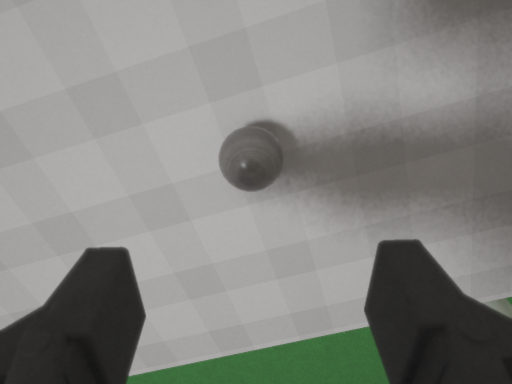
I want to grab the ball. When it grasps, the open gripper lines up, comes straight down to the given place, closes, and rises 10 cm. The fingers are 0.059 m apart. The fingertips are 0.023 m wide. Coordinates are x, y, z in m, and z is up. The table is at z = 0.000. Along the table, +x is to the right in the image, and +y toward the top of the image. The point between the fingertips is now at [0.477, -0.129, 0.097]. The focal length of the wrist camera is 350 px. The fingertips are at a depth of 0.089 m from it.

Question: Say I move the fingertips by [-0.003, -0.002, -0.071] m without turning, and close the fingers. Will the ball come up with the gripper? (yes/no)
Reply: no
